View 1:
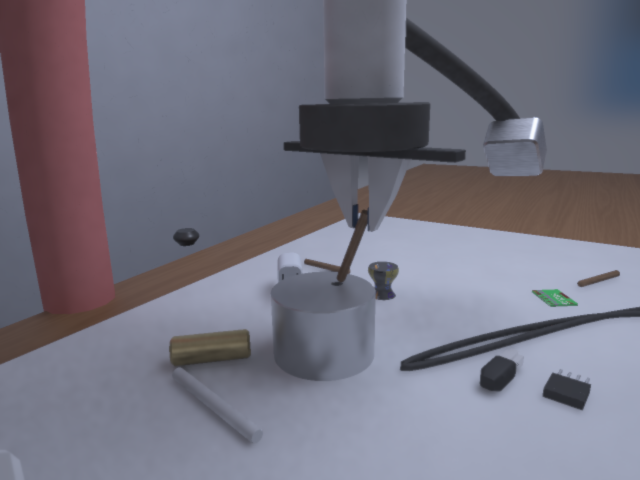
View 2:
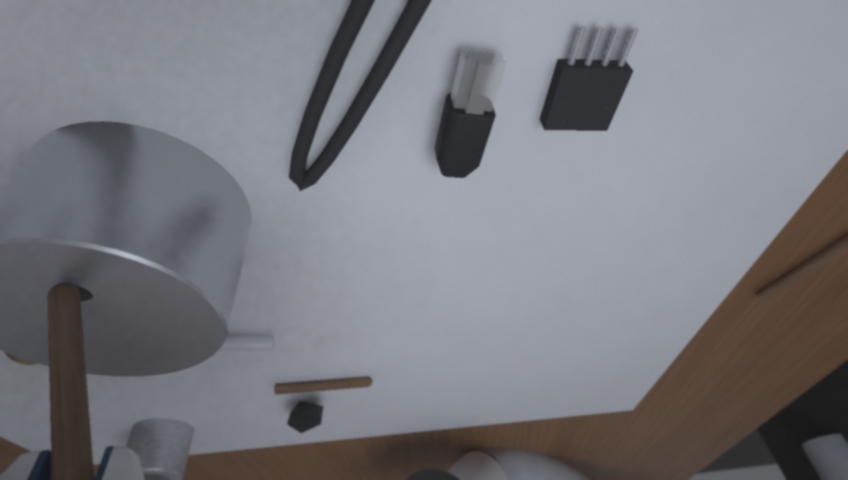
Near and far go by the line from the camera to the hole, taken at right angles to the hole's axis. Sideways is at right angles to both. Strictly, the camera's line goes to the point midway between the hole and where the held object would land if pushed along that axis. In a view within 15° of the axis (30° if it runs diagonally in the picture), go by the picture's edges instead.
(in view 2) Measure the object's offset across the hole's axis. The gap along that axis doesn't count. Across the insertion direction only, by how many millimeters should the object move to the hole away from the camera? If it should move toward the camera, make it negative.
+3.1 mm
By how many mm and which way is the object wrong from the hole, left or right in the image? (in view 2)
2.9 mm left
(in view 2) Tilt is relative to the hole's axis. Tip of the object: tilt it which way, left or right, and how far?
19° to the right
